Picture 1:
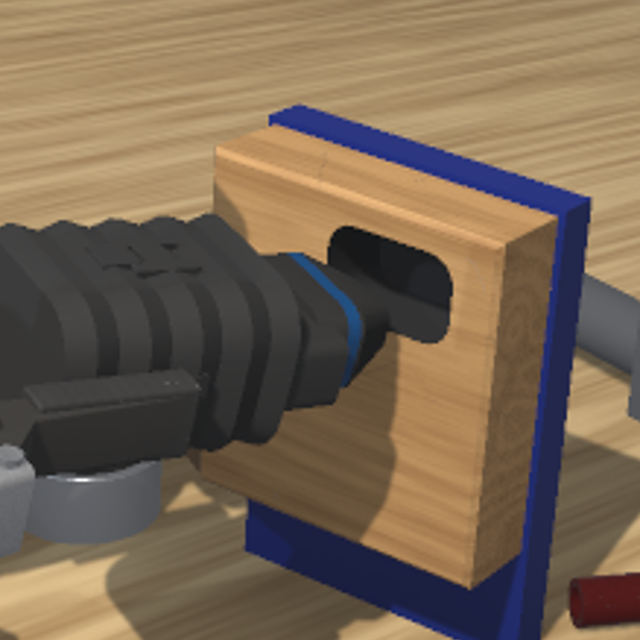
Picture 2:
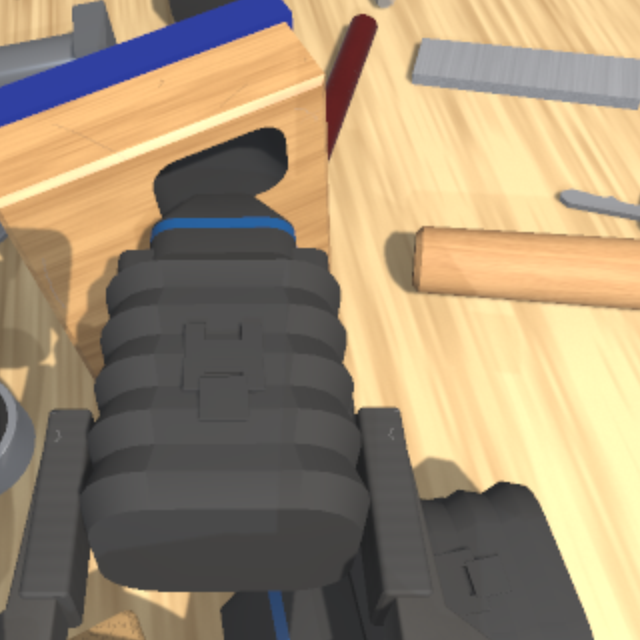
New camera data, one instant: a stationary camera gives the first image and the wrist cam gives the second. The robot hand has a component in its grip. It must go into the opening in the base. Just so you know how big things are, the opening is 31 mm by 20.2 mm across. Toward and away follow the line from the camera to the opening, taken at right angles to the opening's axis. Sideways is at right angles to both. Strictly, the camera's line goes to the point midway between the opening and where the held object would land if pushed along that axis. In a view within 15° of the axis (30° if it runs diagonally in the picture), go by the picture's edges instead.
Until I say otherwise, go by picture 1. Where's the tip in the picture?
(366, 314)
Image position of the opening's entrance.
(388, 284)
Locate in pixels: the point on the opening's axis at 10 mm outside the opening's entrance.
(358, 299)
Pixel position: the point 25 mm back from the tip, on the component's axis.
(260, 325)
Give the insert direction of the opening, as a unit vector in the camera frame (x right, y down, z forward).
[0.44, -0.27, 0.86]
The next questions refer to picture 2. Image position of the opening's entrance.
(222, 177)
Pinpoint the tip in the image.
(222, 209)
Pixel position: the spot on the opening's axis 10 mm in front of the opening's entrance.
(240, 208)
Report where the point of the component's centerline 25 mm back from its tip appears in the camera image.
(223, 296)
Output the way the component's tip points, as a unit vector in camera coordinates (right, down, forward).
[0.00, -0.74, 0.67]
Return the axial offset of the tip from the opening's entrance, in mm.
3.5
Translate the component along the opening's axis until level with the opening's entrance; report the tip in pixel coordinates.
(217, 199)
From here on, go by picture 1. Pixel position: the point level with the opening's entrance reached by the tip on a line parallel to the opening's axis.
(376, 309)
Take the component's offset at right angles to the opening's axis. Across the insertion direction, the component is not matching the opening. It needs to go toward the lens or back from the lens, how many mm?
Toward the lens, 5.7 mm.
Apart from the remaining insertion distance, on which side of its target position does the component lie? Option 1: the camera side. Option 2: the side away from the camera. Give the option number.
2
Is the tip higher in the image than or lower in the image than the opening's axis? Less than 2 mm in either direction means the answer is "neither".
Lower
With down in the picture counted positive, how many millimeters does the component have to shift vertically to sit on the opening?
-3.5 mm
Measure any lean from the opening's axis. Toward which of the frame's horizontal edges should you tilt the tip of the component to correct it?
Toward the top edge
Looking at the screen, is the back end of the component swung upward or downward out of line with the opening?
upward
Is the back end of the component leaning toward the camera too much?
No
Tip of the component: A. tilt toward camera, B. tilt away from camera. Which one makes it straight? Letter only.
B
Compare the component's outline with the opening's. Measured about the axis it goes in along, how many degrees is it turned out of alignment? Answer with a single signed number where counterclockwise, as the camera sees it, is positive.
-9 degrees
